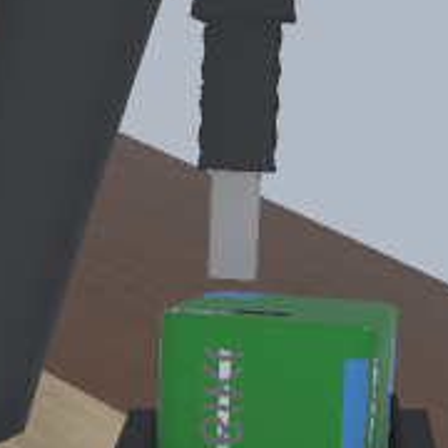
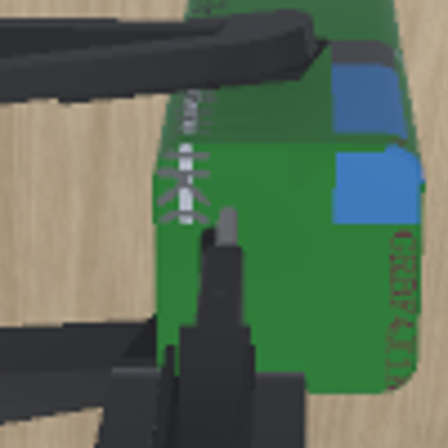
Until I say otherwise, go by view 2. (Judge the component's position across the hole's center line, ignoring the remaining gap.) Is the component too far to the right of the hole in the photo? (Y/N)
Y
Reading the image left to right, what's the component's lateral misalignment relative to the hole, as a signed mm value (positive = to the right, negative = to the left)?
+1.0 mm
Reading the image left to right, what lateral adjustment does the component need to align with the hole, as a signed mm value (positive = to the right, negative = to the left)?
-1.0 mm
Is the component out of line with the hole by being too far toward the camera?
Yes
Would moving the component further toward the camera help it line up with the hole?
No
